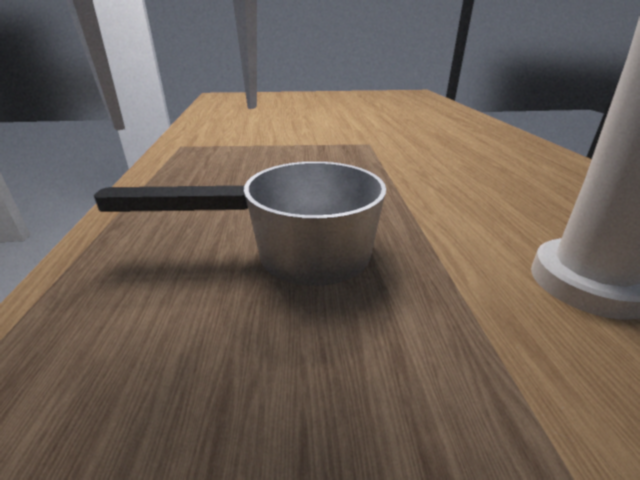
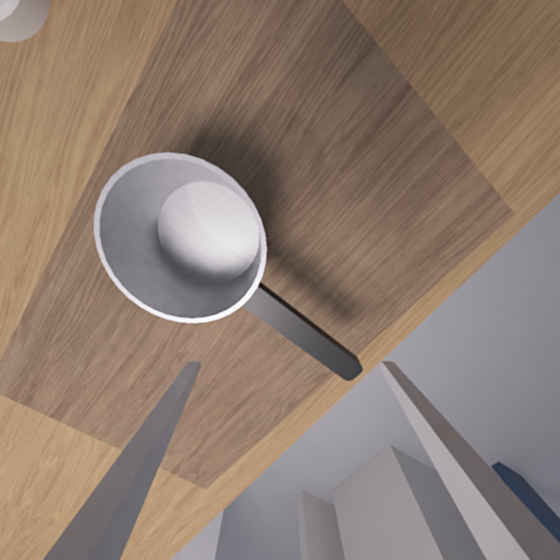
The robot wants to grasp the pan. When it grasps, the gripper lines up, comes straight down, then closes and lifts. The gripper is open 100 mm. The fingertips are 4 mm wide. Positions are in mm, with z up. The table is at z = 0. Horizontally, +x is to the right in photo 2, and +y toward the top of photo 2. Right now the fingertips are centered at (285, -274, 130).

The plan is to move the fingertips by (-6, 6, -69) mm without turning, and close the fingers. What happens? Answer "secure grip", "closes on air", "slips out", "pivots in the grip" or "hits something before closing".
pivots in the grip

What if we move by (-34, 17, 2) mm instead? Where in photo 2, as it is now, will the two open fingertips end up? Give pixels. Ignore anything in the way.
(129, 341) and (321, 340)

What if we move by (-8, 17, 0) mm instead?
(182, 336) and (370, 336)

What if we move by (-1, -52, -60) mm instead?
(228, 364) and (340, 364)

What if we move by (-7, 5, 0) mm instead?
(186, 357) and (368, 356)
